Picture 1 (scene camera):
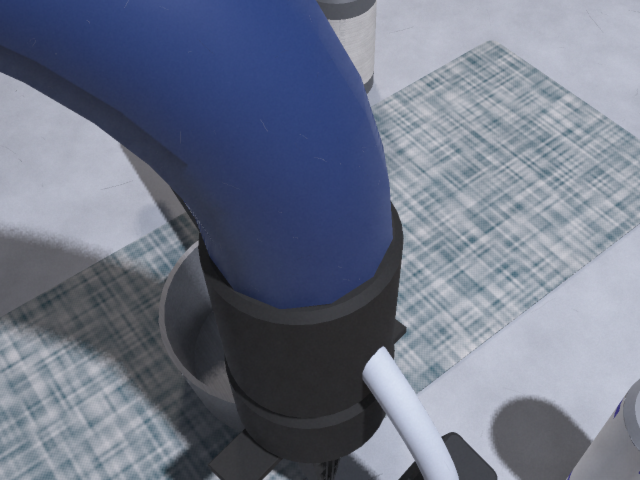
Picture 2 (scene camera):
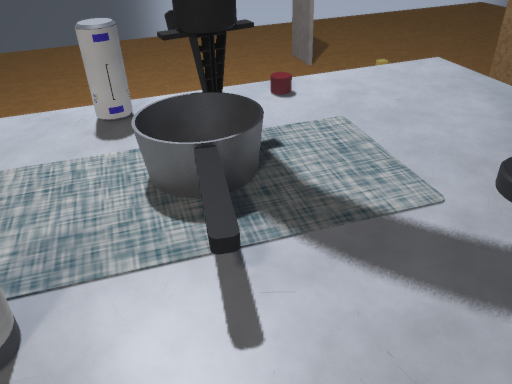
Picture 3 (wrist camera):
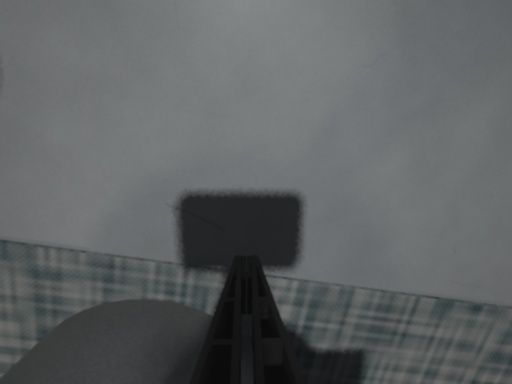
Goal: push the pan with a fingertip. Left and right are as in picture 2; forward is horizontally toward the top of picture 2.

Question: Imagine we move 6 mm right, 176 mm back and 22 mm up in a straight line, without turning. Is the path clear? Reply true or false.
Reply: false
